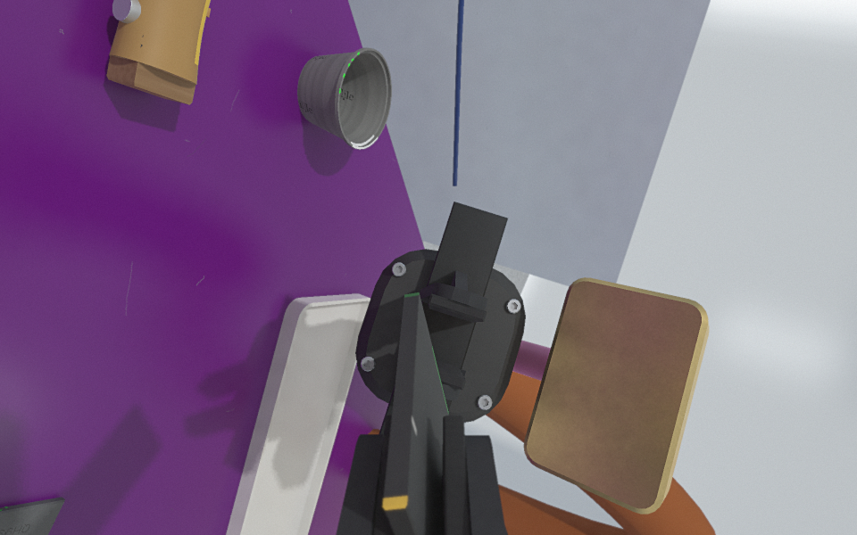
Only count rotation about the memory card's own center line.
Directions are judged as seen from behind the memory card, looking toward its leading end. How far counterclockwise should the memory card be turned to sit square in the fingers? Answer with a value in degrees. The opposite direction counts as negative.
-11
